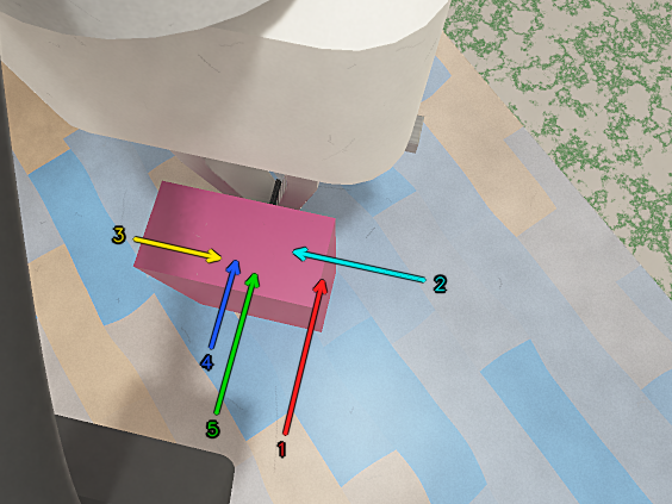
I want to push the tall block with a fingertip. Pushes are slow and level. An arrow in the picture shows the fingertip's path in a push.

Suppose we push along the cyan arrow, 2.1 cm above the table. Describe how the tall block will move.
It slides, and turns counterclockwise by about 15° (seen from above).
